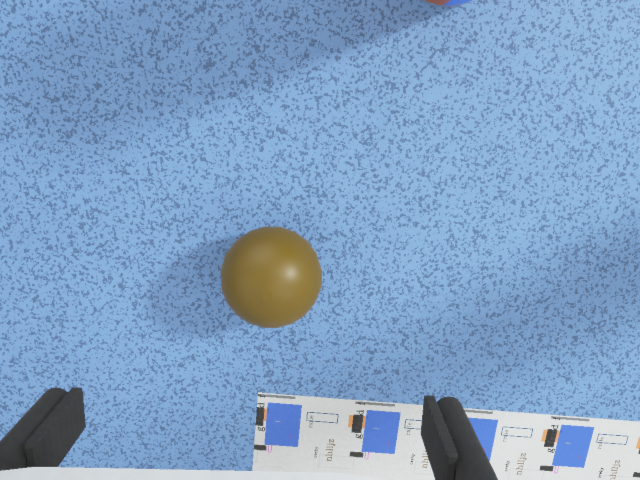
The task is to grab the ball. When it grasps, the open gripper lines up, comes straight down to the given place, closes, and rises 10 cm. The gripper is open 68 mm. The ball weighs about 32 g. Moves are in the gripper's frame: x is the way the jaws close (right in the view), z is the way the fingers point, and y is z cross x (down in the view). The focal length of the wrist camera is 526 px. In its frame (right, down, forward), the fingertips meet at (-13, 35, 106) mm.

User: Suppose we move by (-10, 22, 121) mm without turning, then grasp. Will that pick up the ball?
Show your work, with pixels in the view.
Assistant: Open fingertips: (181, 294) and (338, 298)
Their height above the table: 41 mm
Way in: clear.
The fingers overlap it by 6 mm from their tips.
They meet a corner or a slope.
That's too steep for friction to hold.
Answer: No.

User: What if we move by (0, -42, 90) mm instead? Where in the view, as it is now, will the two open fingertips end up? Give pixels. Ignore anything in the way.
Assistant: (184, 151) and (380, 158)

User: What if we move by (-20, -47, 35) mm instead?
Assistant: (47, 151) and (328, 160)
